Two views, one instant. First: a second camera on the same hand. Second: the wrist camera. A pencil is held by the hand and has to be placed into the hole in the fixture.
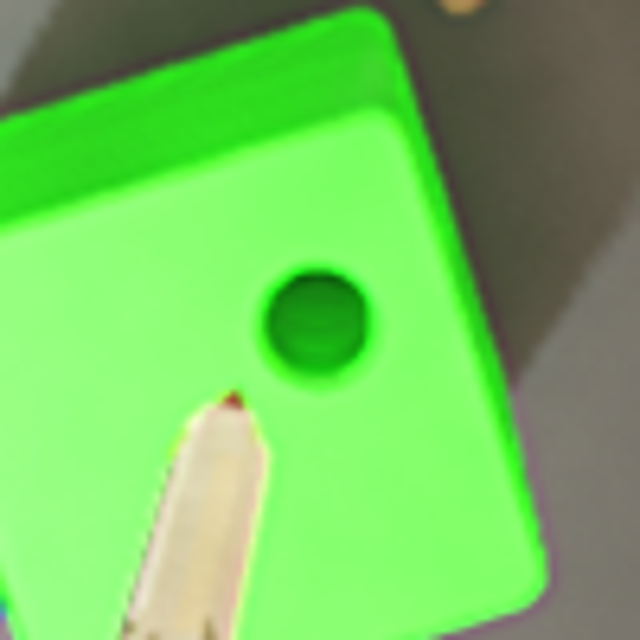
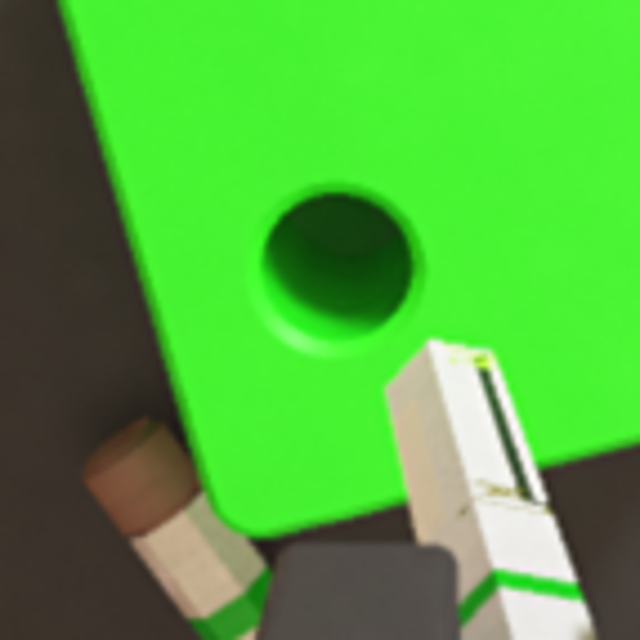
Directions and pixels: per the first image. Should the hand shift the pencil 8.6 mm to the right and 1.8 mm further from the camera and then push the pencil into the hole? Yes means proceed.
No. Swing the pencil's tail end 5 deg to the right, pivoting on its leading end. Then make that move, and guide it straight in.
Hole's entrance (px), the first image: (319, 325)
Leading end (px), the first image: (237, 389)
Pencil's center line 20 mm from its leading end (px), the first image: (212, 488)
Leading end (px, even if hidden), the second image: (435, 357)
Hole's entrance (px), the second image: (336, 270)
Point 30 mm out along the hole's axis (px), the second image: (319, 358)
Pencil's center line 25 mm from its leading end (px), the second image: (462, 448)
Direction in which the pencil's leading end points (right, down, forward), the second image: [-0.08, -0.22, 0.97]
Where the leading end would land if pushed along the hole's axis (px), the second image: (438, 298)
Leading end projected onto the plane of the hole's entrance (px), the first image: (242, 308)
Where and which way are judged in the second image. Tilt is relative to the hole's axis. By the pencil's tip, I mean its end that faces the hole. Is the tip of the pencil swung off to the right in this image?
No.
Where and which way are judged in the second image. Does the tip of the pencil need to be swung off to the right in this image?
Yes.
